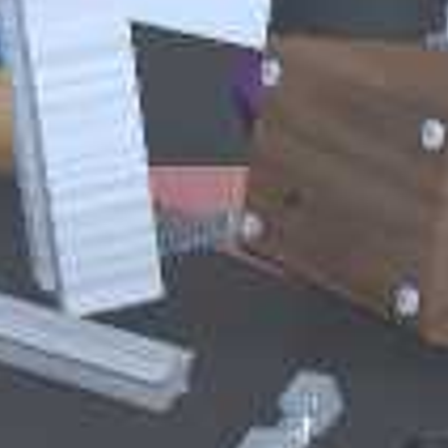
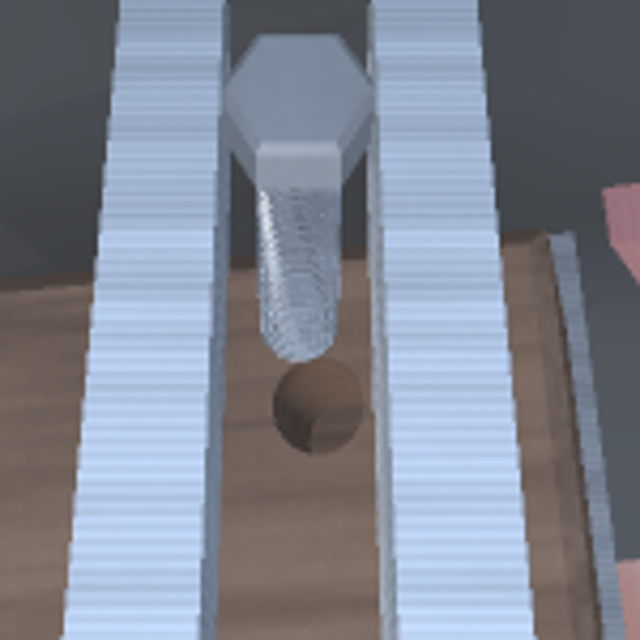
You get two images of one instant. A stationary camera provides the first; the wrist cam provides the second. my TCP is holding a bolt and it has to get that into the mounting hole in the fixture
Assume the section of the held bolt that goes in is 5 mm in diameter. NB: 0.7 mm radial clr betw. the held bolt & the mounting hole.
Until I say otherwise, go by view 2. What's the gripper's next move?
Swing the bolt's back end 9 degrees left and 16 degrees toward the bottom of the picture, pivoting on its tip. Shift the bolt 0.6 mm left and 2.8 mm toward the bottom of the picture. Then guide it straight in.
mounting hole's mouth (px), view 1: (292, 211)
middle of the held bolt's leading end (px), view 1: (229, 226)
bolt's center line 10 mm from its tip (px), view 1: (171, 239)
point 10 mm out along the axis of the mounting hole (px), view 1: (240, 210)
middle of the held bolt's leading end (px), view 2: (298, 326)
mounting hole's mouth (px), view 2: (318, 405)
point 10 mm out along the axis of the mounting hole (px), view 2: (293, 376)
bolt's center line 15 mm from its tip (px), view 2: (298, 198)
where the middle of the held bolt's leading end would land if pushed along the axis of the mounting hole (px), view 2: (326, 361)
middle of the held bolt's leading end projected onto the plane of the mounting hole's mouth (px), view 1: (288, 226)
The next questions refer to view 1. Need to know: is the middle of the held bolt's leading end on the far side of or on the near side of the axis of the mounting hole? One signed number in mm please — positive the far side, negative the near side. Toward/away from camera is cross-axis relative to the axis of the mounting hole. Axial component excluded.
+1.3
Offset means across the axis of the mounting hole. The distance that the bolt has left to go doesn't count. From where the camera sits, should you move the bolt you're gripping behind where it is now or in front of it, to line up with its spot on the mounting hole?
In front
